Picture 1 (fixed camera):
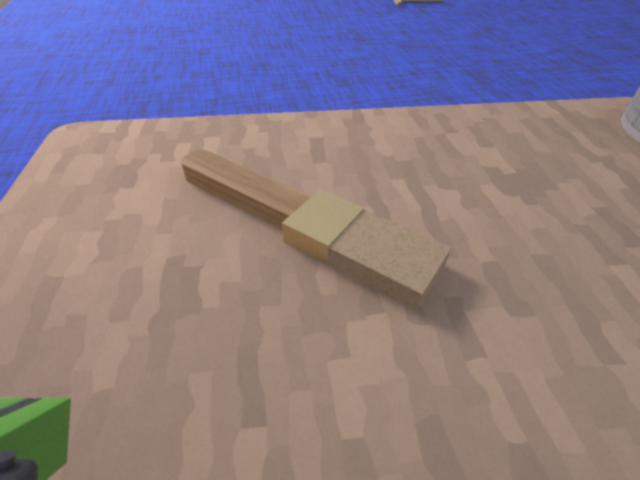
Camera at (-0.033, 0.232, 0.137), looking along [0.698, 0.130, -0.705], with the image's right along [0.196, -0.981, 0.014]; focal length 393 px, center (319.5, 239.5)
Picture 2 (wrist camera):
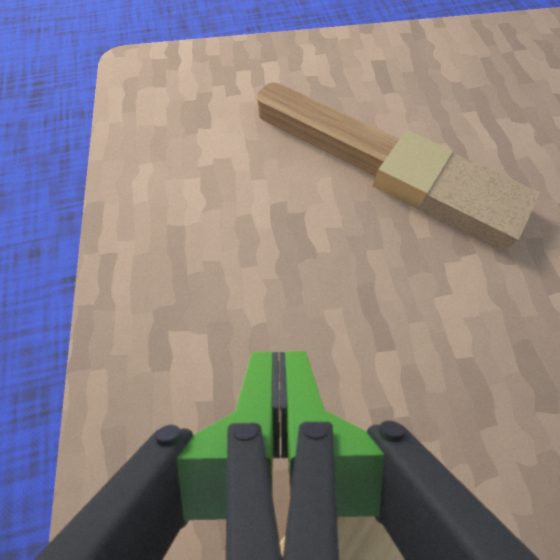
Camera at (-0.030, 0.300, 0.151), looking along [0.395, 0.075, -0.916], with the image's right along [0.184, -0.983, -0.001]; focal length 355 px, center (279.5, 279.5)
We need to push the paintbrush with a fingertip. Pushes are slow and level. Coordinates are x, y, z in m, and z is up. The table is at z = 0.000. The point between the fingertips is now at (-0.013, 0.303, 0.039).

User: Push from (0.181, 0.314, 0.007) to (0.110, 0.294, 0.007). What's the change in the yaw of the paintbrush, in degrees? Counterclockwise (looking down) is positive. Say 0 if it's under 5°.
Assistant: 28
